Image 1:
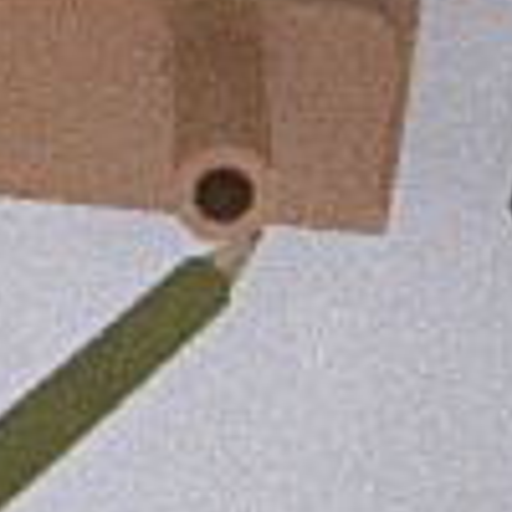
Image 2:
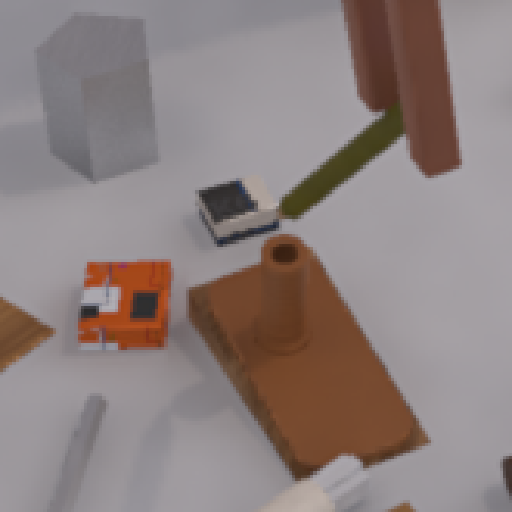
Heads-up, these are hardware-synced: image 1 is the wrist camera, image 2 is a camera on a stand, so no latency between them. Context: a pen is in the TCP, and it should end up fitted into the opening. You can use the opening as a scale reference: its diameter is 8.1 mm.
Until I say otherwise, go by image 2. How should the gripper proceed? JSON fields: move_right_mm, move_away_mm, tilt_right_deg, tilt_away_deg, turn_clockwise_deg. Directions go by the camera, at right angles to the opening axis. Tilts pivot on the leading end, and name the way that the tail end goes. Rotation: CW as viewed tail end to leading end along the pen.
{"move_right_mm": 2.4, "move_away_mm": -3.8, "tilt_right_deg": -18, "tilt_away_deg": 26, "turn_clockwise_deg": 0}
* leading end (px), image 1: x=260, y=233
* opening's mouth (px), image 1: x=224, y=196
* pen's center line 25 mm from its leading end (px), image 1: x=155, y=328
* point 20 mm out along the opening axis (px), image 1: x=226, y=270
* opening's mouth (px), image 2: x=284, y=252
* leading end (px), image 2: x=277, y=219
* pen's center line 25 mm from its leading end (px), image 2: x=305, y=196
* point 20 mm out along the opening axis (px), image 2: x=285, y=207
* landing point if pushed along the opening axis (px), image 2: x=276, y=242
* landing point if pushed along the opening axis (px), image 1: x=258, y=196
